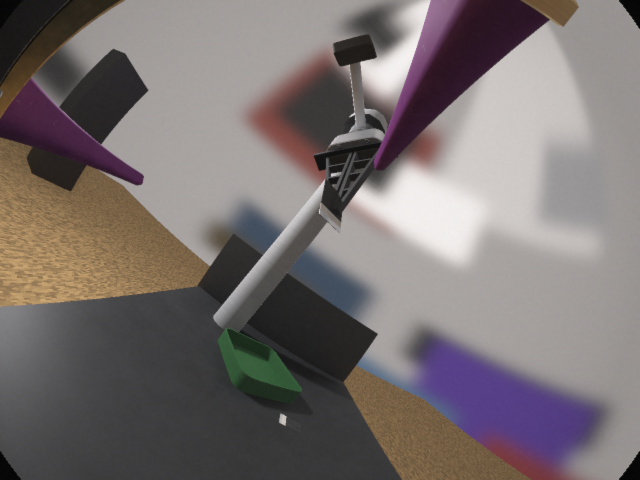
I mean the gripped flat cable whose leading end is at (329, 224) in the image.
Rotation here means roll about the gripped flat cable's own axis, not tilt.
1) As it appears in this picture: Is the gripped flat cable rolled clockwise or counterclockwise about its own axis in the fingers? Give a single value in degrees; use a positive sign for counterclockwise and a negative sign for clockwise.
15
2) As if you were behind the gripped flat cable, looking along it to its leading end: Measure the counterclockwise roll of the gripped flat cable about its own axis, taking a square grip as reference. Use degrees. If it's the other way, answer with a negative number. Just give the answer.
-15
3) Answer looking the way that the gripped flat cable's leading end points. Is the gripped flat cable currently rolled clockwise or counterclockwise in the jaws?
Clockwise
